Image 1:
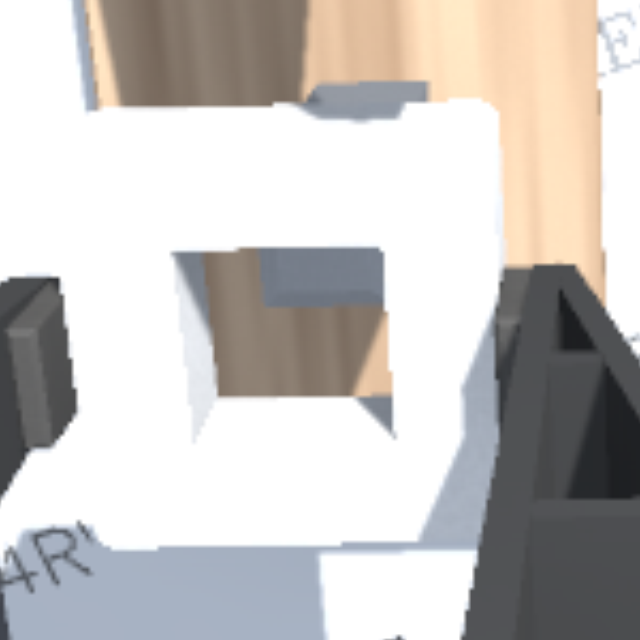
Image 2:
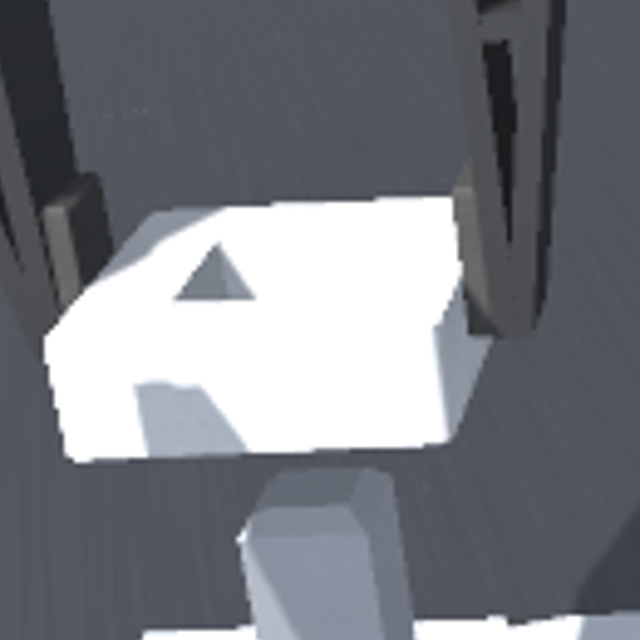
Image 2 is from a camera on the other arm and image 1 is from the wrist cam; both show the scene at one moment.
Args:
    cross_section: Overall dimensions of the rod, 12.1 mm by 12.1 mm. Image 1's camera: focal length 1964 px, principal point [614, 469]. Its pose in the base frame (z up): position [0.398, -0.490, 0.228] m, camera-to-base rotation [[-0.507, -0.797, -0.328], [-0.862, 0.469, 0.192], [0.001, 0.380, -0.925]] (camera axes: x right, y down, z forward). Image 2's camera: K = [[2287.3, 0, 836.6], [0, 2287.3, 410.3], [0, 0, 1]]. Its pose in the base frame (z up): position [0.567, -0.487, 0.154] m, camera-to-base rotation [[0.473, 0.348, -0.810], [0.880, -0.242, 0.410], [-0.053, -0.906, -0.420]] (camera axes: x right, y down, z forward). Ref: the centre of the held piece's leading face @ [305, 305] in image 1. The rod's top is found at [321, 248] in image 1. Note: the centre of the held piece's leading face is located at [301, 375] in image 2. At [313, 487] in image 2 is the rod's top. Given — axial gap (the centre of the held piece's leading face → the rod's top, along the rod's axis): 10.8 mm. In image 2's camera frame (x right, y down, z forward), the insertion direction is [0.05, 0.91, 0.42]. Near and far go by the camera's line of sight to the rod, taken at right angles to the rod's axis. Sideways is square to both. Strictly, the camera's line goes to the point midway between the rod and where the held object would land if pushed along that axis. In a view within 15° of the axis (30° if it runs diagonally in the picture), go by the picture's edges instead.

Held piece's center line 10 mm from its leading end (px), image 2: [284, 275]

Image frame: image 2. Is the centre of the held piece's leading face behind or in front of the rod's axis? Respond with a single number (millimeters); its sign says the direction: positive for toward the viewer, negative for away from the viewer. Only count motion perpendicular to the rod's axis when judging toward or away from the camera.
-1.8

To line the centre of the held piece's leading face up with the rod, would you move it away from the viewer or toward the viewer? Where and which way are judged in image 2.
Toward
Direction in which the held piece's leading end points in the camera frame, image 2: [0.06, 0.91, 0.42]
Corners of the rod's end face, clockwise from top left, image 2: [281, 470], [364, 466], [347, 505], [261, 508]
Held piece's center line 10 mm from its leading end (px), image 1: [287, 343]
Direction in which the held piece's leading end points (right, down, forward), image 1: [0.00, -0.38, 0.92]
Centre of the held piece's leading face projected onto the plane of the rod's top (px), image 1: [322, 269]
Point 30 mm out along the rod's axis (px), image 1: [267, 358]
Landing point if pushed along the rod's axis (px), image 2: [318, 478]
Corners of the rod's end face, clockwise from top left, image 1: [272, 205], [363, 203], [370, 290], [280, 292]
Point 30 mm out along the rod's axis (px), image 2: [263, 188]

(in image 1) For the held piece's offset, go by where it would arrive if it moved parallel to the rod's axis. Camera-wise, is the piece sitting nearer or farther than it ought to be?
farther

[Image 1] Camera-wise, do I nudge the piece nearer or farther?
nearer
